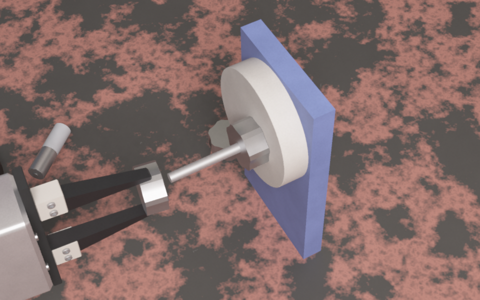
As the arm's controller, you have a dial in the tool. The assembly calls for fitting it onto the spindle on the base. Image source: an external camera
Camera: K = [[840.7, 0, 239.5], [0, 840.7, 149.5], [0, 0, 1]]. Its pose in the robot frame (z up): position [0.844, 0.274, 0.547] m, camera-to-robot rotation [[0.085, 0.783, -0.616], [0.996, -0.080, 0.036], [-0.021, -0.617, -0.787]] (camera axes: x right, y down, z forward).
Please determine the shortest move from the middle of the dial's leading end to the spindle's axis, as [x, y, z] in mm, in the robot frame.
[0.0, 0.0, 2.6]
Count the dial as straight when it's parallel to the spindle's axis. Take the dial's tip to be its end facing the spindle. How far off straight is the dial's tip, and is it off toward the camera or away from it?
5°, toward the camera
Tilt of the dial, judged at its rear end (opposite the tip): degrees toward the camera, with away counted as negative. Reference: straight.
-5°
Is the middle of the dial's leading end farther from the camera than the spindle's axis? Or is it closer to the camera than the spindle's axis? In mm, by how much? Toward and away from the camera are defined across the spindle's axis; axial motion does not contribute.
Hard to tell from this view: somewhere between 1.0 mm closer and 13.0 mm farther. I'd look again from closer, or from another side.
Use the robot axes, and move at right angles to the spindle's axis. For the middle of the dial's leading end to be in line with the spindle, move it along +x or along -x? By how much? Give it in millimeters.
0.0 mm
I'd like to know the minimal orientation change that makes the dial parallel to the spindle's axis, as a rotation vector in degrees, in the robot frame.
[0, 0, 9]
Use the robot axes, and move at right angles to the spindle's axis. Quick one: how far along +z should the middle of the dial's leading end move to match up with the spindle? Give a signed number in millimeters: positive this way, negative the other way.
2.6
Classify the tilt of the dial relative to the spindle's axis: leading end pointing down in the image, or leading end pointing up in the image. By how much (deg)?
7° down
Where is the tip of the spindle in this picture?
[169, 178]
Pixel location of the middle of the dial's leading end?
[161, 184]
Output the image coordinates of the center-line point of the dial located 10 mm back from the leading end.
[146, 188]
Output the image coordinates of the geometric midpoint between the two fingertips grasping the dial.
[152, 190]
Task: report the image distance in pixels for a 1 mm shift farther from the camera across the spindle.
0.3
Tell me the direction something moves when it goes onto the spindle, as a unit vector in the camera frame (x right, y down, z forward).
[0.88, -0.39, 0.28]
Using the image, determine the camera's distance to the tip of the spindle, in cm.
53.7 cm
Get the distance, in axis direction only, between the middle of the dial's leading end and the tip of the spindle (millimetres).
5.7
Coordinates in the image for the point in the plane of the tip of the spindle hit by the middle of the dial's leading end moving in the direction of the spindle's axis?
[169, 180]
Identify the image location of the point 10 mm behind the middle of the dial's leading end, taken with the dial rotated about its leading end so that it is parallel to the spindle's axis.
[147, 190]
